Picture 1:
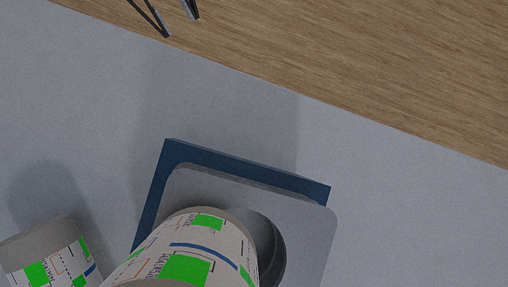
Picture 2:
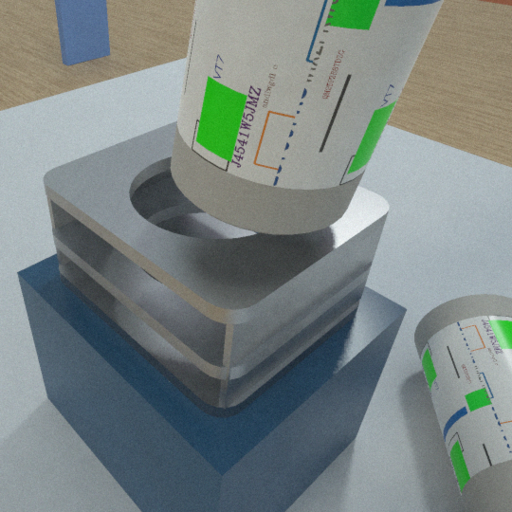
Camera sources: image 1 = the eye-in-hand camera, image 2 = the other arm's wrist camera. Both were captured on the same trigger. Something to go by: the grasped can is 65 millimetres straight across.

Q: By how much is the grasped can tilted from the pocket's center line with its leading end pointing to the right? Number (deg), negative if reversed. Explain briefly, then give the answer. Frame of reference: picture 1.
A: Leading end at (202, 259)
30 mm back along its center line: (194, 281)
If it were straight, that would be at (203, 280)
The difference has a component of 9.1 px to the left
At about 2.04 px/mm, that's 9.1 / 2.04 = 4.5 mm
Its back end leans asin(4.5 / 30) = 9° that way, so its leading end points to the right
=> +9
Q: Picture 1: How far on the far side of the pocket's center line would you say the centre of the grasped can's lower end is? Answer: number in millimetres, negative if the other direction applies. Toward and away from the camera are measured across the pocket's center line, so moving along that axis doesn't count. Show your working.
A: Picture 1: leading end at (202, 259), pocket at (235, 260)
Picture 2: leading end at (257, 180), pocket at (211, 190)
Let g be the gap along the axis, d the offset away from picture 1's camera, and s the offset to the right in picture 1
s ≈ -20.0 mm
In picture 1 it looks -6.9 mm out along the axis: 0.36 g + 0.93 d + 0.11 s = -6.9
In picture 2 it looks 4.2 mm out along the axis: 0.86 g + 0.5 d + 0.13 s = 4.2
Solving: g = 14.0 mm, d = -10.5 mm
=> -10.5
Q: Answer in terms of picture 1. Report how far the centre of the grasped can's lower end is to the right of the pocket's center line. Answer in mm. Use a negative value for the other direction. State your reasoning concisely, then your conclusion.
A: Leading end at (202, 259), pocket at (235, 260)
Gap along the axis ≈ 14.1 mm
Pushed straight in, it lands at (201, 252)
Its miss has a component of 32.0 px to the left
Scale that way ≈ 1.6 px/mm
Offset = 32.0 / 1.6 = 20.0 mm
=> -20.0
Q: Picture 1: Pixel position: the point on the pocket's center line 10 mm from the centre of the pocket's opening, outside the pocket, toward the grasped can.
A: (237, 265)
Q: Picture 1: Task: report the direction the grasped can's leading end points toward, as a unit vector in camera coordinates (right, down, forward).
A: [-0.02, -0.02, 1.00]
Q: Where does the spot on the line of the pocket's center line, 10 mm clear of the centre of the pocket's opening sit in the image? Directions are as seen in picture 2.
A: (212, 168)
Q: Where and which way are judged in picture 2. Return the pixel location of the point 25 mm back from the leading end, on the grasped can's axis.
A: (276, 117)
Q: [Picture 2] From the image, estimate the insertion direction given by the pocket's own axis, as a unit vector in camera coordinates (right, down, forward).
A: [0.02, 0.78, 0.62]
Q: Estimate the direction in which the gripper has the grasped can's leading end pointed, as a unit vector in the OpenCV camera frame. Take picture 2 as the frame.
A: [-0.11, 0.73, 0.68]
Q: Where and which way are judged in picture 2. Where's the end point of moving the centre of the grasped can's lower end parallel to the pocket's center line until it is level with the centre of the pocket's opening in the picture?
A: (254, 212)
